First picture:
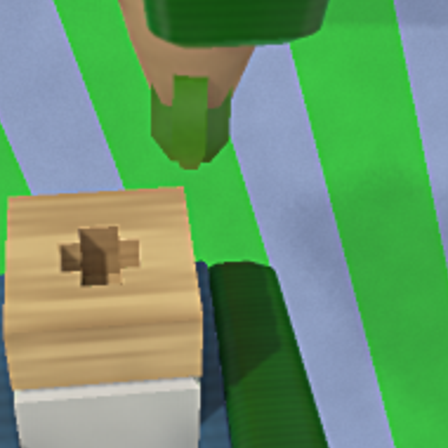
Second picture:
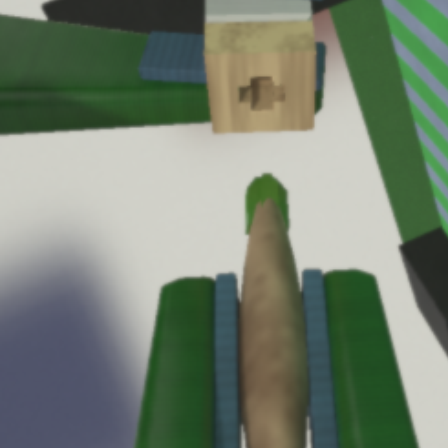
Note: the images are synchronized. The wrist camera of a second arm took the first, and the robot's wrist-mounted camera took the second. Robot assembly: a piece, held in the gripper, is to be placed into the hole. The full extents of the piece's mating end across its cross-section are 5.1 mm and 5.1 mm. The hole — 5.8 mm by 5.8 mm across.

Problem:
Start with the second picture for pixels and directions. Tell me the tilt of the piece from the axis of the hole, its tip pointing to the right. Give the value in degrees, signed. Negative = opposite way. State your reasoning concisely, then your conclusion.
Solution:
Tip at (265, 179)
30 mm back along its center line: (274, 397)
If it were straight, that would be at (274, 397)
The difference has a component of 0.0 px to the left
At about 9.84 px/mm, that's 0.0 / 9.84 = 0.0 mm
Its back end leans asin(0.0 / 30) = 0° that way
Final answer: 0
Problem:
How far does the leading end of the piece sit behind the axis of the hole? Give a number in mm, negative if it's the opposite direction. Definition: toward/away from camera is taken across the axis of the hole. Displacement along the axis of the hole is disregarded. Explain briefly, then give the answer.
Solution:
The second picture: tip at (265, 179), hole at (262, 94)
The first picture: tip at (190, 156), hole at (100, 254)
Let g be the gap along the axis, d the offset away from the second picture's camera, and s the offset to the right in the second picture
s ≈ 0.0 mm
In the second picture it looks 10.7 mm out along the axis: 0.67 g + 0.74 d = 10.7
In the first picture it looks 6.4 mm across the axis (right is positive): 1.0 d = 6.4
Solving: g = 8.9 mm, d = 6.4 mm
Final answer: 6.4
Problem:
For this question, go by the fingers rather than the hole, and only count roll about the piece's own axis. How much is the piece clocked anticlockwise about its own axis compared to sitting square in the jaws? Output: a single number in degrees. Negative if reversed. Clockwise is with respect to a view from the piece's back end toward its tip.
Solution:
-10
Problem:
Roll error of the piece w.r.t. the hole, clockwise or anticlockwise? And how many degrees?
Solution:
Clockwise, 10 degrees
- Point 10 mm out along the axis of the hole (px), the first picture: (94, 148)
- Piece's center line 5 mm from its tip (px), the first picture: (192, 97)
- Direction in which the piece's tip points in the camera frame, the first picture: [-0.03, 0.75, 0.66]
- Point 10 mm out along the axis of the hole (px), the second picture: (264, 151)
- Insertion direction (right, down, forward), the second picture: [-0.09, -0.76, 0.65]
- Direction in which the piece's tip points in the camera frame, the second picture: [-0.09, -0.76, 0.65]
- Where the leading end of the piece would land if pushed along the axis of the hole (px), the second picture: (263, 130)
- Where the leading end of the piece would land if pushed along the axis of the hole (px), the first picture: (188, 249)
